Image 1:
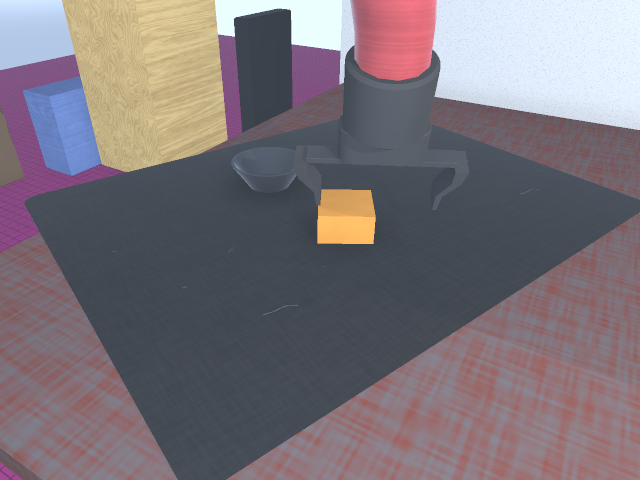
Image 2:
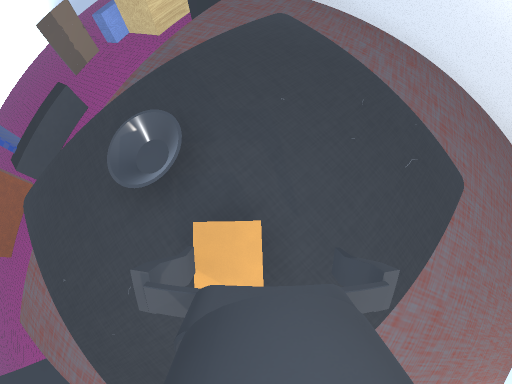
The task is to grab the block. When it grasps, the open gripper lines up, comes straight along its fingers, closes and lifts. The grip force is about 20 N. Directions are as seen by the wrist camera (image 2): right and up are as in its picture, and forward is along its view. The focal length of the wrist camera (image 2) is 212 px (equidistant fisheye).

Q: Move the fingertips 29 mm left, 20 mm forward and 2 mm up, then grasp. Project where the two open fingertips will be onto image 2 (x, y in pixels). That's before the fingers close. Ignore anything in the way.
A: (169, 248) and (293, 253)

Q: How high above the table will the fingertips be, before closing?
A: 19 mm

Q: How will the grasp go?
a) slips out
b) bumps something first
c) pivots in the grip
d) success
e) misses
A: d

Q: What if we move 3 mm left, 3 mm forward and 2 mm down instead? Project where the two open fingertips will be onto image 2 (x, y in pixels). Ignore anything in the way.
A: (192, 260) and (328, 262)
